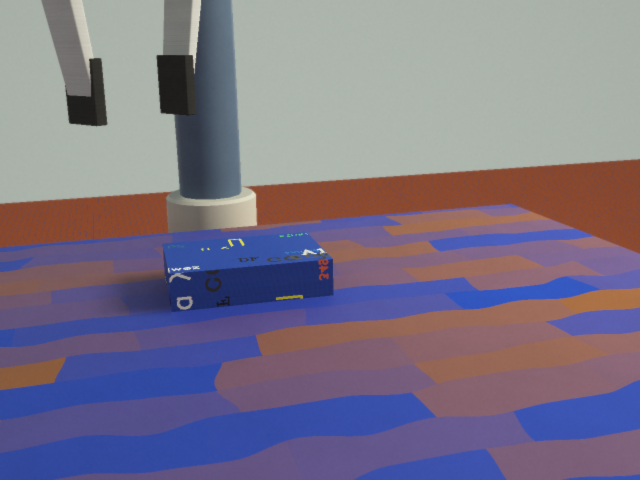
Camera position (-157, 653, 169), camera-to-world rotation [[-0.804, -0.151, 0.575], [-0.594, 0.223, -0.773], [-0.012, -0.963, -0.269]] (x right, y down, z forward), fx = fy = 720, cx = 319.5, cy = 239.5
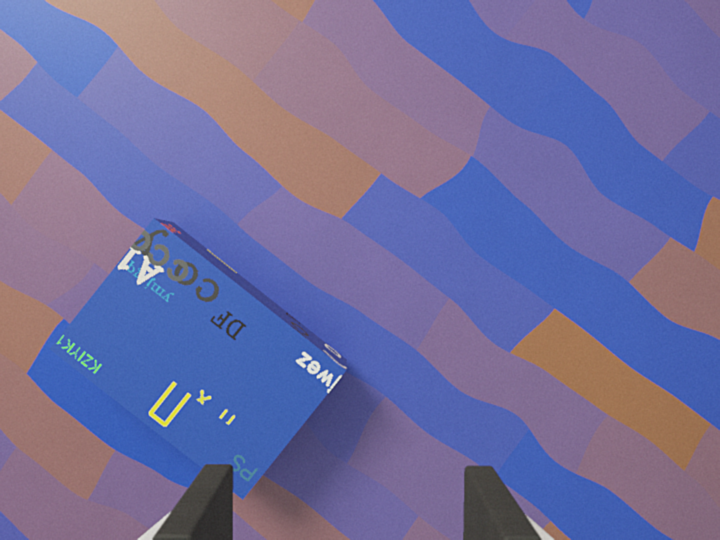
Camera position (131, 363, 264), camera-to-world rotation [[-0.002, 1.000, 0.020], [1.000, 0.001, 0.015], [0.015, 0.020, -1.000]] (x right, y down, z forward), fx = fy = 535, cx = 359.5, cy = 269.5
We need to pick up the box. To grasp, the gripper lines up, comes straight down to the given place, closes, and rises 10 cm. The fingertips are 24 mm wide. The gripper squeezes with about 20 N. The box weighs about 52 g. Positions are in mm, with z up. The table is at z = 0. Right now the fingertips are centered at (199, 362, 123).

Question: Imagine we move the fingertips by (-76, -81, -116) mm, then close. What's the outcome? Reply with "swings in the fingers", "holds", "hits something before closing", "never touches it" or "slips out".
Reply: slips out
